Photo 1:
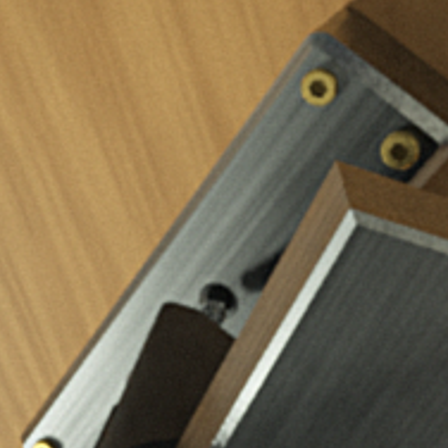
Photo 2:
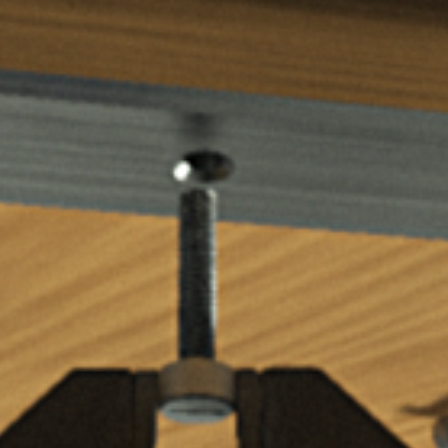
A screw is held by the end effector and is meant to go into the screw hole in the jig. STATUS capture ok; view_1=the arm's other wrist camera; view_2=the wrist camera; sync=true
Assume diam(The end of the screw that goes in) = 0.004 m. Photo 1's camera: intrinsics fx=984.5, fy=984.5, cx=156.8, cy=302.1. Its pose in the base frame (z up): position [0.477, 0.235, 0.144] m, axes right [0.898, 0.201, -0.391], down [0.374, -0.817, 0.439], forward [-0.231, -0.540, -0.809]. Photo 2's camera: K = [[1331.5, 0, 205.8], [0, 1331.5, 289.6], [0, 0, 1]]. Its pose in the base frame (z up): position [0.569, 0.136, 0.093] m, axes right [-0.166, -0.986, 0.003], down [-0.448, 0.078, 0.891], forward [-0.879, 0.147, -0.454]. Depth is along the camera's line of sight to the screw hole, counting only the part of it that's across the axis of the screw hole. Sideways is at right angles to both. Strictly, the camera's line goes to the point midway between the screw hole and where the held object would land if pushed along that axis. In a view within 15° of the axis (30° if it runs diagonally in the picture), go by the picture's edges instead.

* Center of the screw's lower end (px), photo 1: [214, 311]
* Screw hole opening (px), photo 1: [218, 301]
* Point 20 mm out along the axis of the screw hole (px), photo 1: [168, 365]
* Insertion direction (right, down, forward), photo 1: [0.39, -0.44, 0.81]
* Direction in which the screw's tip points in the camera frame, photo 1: [0.40, -0.43, 0.81]
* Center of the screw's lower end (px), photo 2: [197, 196]
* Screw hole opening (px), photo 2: [203, 167]
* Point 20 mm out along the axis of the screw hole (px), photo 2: [204, 339]
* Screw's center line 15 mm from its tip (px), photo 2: [196, 327]
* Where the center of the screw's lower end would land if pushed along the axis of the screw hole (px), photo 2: [197, 164]
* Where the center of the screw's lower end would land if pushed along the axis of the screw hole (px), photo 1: [223, 299]
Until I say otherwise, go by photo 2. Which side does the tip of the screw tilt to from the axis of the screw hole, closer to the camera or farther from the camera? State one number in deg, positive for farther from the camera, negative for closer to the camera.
-0.6
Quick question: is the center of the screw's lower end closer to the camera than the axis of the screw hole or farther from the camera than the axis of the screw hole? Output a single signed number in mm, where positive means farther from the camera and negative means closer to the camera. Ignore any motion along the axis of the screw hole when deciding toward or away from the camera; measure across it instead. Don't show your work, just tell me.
-1
